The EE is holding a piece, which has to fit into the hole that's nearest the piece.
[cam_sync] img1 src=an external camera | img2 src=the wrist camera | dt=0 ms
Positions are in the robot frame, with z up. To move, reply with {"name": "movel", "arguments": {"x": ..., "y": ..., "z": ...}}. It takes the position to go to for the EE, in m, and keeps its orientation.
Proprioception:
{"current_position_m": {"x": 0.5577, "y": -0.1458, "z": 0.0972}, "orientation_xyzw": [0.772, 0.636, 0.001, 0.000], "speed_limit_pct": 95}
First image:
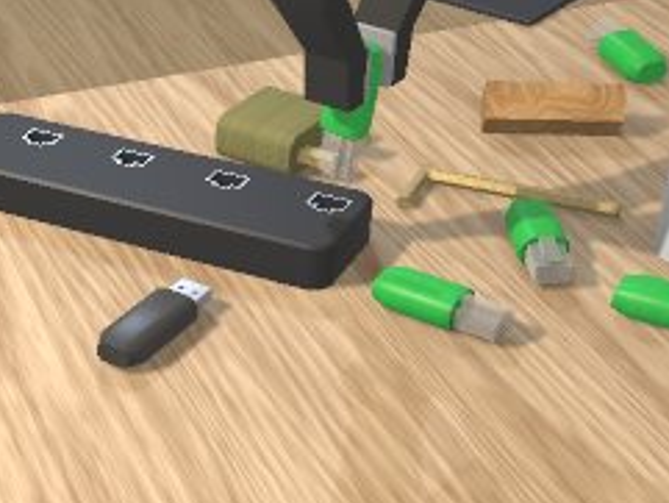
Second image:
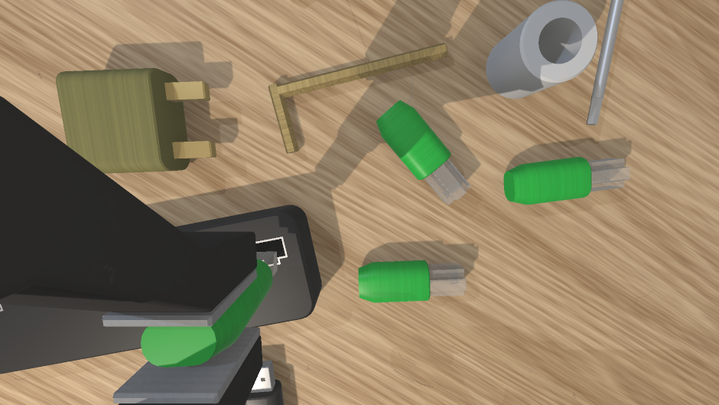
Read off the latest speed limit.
95%
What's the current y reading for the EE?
-0.1458 m
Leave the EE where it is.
{"name": "movel", "arguments": {"x": 0.5577, "y": -0.1458, "z": 0.0972}}
